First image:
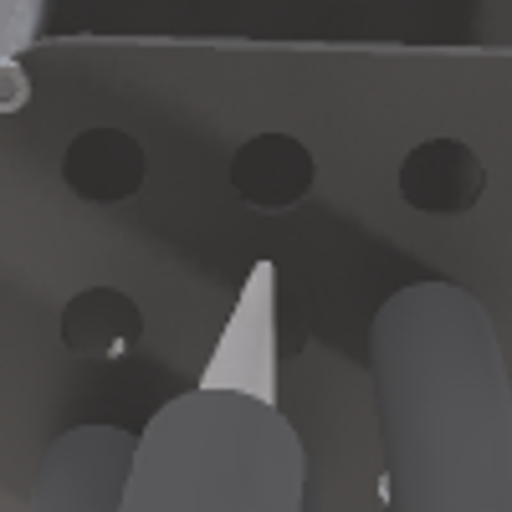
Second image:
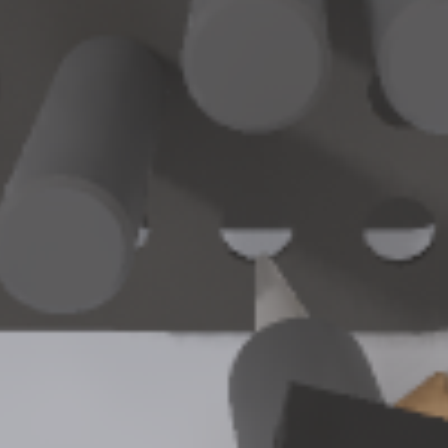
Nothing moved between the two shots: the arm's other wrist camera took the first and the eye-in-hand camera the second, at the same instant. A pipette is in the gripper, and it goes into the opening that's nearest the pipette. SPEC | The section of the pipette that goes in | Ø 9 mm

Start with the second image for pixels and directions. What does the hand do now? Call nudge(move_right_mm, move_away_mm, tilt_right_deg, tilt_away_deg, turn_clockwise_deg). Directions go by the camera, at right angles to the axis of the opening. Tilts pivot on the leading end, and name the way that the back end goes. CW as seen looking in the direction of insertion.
nudge(-0.9, 3.6, -5, 3, 0)
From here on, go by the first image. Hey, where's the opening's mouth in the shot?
(272, 173)
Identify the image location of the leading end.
(264, 267)
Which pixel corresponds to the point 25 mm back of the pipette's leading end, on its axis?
(243, 360)
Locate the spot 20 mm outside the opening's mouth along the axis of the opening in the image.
(273, 224)
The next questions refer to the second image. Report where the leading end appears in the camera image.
(263, 259)
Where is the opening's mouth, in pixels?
(256, 229)
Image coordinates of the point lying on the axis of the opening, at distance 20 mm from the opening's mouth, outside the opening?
(255, 278)
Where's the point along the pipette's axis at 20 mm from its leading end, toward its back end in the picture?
(276, 306)
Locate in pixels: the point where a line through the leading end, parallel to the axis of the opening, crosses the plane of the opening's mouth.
(263, 204)
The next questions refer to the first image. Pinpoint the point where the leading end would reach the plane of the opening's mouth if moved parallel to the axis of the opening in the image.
(263, 204)
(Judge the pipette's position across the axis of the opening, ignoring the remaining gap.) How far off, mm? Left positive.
1.1 mm
